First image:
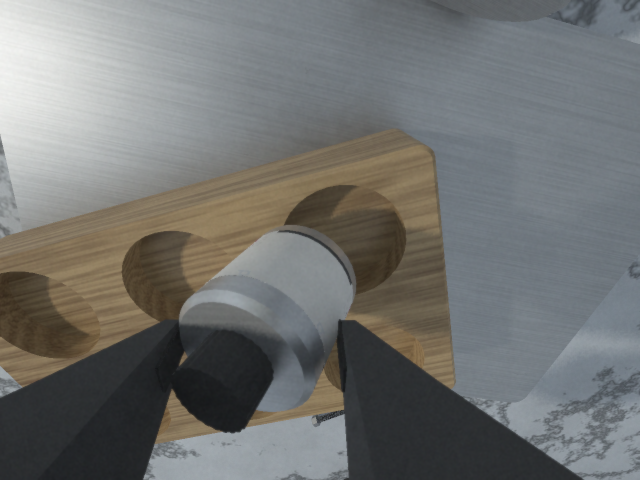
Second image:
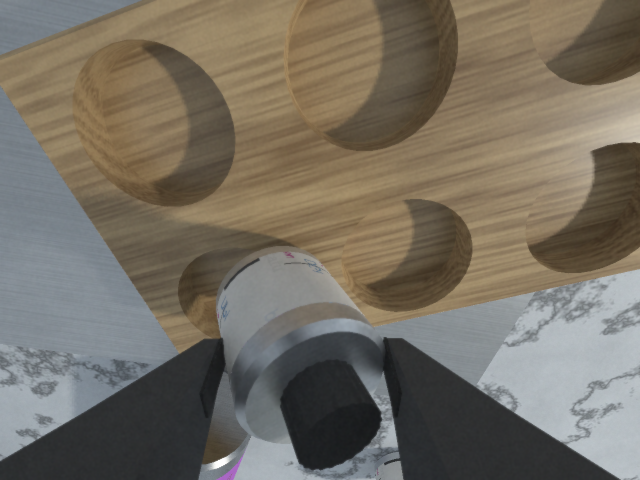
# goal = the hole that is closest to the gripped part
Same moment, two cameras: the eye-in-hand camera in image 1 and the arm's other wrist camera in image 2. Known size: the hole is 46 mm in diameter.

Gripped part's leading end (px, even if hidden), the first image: (303, 273)
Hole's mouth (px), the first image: (343, 245)
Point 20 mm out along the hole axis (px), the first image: (348, 276)
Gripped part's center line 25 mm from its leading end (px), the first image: (270, 317)
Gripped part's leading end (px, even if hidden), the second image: (273, 294)
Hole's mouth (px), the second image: (239, 300)
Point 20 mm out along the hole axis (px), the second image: (226, 339)
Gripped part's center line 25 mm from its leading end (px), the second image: (296, 342)
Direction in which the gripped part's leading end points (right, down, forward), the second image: [-0.37, -0.42, 0.83]
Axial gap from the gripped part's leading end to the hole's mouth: 6.6 mm
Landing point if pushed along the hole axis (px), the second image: (275, 283)
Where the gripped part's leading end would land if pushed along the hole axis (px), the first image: (304, 263)
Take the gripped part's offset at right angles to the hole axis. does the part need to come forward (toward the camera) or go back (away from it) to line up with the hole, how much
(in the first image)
forward, 6.6 mm
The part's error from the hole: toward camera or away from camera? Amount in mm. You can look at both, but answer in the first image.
Away from camera, 6.6 mm.
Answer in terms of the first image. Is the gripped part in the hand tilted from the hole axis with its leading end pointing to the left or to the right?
Right
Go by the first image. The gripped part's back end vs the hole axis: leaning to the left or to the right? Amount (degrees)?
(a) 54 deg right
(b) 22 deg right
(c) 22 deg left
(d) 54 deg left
c
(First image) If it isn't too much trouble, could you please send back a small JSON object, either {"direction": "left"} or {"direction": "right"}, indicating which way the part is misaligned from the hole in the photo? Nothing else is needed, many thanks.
{"direction": "left"}
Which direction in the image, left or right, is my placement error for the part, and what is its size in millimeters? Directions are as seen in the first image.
Left, 14.9 mm
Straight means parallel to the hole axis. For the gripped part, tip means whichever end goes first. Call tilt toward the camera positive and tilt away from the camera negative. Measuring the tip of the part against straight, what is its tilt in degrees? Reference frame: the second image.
-7°
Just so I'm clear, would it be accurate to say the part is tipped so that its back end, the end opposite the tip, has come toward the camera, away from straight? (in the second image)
Yes
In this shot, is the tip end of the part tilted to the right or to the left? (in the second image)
It's tilted to the left.
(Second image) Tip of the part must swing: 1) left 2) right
2
